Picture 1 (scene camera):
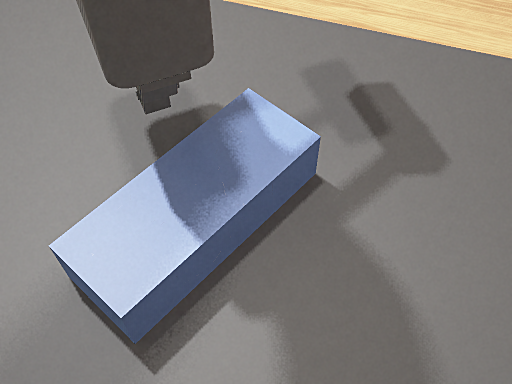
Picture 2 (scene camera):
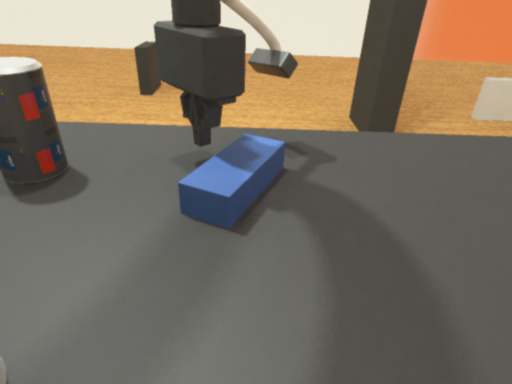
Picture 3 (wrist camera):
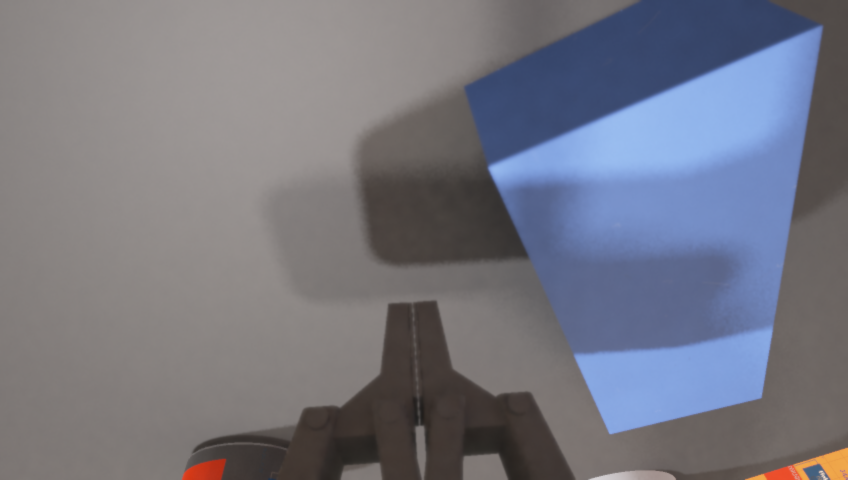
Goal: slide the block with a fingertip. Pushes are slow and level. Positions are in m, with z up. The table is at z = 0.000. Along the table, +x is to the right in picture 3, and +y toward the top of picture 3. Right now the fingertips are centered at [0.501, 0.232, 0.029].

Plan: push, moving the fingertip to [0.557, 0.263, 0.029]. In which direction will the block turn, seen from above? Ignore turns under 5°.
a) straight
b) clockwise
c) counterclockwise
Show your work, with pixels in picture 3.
The push goes from [413, 319] to [647, 225].
In picture 3, it goes mostly right.
The center of mass is at [641, 273]. Projected to the push's height, it's at [659, 303].
The push's line passes above the center of mass.
Pushing right, above the center of mass, turns it clockwise.
Answer: b
